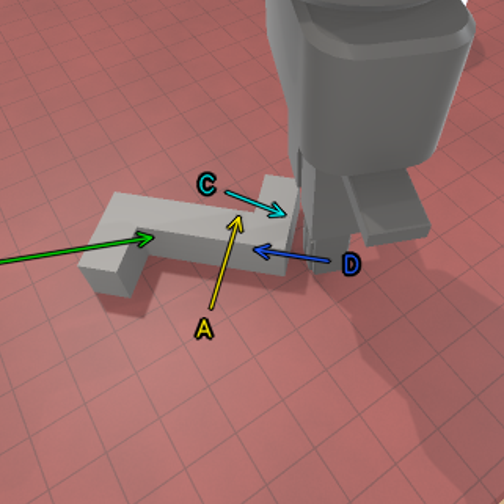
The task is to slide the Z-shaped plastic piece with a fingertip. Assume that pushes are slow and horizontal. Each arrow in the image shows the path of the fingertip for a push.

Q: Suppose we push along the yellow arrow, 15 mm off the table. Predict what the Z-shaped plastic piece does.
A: It slides, and turns counterclockwise by about 30° (seen from above).
